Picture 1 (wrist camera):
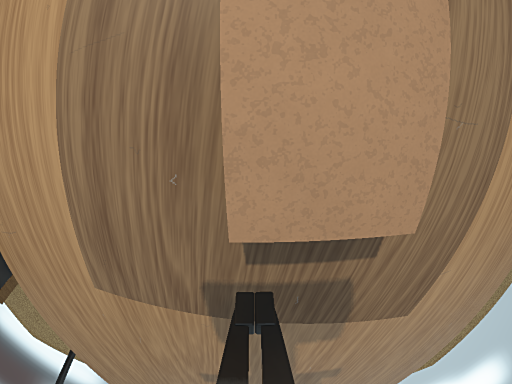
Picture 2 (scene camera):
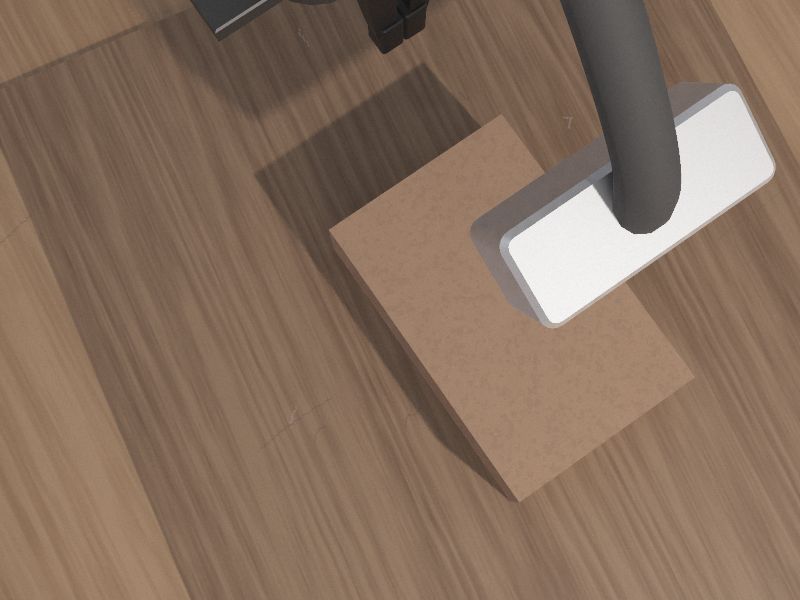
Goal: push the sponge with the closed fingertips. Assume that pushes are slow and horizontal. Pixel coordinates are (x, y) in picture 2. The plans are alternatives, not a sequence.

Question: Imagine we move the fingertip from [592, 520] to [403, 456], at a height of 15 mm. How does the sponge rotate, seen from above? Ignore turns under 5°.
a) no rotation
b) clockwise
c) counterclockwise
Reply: b

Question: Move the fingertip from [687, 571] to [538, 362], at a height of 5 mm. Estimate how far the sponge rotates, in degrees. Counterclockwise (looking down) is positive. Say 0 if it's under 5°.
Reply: 0

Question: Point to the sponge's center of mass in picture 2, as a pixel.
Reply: [505, 309]

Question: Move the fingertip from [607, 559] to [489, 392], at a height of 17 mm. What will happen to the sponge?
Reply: It slides, and turns clockwise by about 10° (seen from above).

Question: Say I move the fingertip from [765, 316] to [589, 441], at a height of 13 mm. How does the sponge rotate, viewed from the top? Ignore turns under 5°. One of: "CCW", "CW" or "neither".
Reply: CW

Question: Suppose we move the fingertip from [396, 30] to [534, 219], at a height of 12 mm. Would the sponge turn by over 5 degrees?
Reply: Yes

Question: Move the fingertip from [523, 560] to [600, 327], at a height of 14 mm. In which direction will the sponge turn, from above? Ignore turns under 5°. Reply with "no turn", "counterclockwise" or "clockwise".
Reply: counterclockwise

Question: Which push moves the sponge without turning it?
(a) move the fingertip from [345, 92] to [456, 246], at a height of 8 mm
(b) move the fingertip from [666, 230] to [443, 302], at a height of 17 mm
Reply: (a)

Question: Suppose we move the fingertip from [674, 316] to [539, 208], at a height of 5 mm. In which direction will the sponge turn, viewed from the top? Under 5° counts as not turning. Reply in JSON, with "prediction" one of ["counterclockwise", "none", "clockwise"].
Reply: {"prediction": "counterclockwise"}

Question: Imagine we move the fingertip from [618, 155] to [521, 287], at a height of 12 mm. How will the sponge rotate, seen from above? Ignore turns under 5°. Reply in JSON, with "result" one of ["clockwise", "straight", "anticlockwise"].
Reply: {"result": "straight"}

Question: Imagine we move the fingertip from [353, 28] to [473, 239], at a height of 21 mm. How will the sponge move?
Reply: It slides along with almost no turn.

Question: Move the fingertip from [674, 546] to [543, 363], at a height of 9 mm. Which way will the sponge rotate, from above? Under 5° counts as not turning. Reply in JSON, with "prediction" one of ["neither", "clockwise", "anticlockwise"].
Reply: {"prediction": "neither"}

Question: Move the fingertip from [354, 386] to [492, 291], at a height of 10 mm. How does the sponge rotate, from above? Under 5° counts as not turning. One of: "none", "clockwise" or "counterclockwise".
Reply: clockwise
